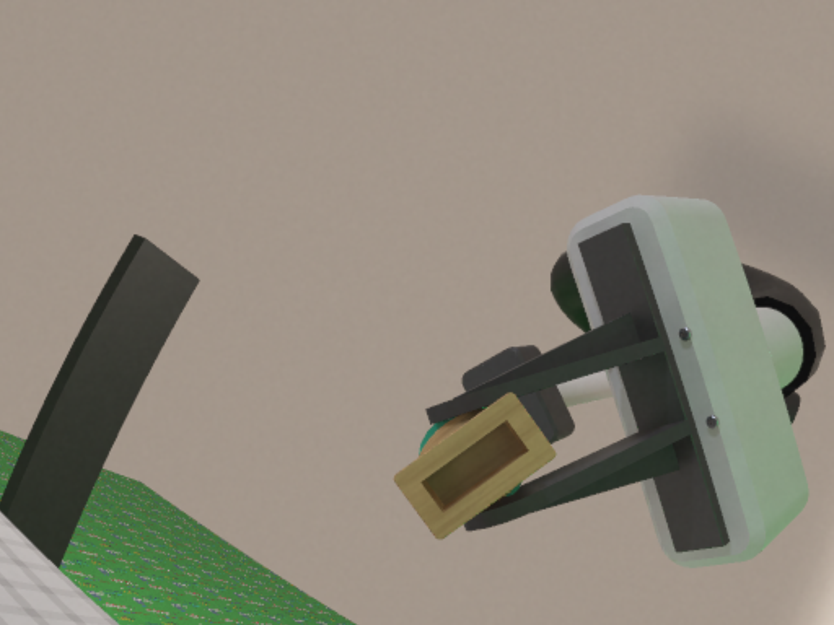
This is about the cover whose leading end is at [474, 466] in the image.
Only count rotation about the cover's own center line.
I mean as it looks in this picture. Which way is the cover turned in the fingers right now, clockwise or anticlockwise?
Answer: Anticlockwise
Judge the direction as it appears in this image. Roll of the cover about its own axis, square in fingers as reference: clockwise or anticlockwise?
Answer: Anticlockwise
